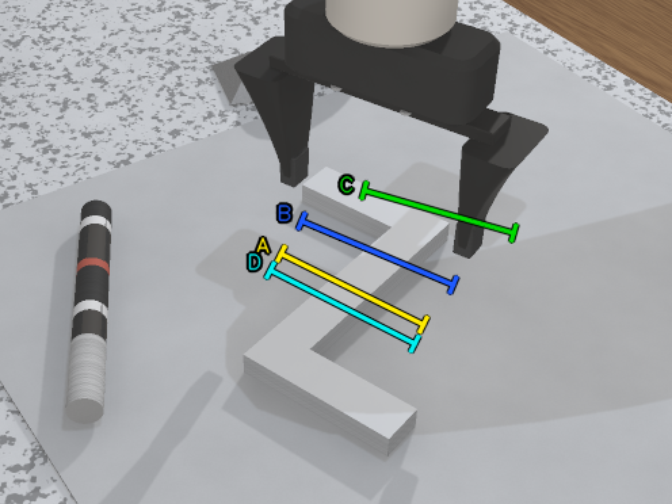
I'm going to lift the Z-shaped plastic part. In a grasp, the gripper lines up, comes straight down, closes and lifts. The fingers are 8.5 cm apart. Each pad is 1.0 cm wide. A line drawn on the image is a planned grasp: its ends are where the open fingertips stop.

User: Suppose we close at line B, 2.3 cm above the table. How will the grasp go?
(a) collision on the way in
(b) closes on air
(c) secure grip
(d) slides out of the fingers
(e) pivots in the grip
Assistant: b
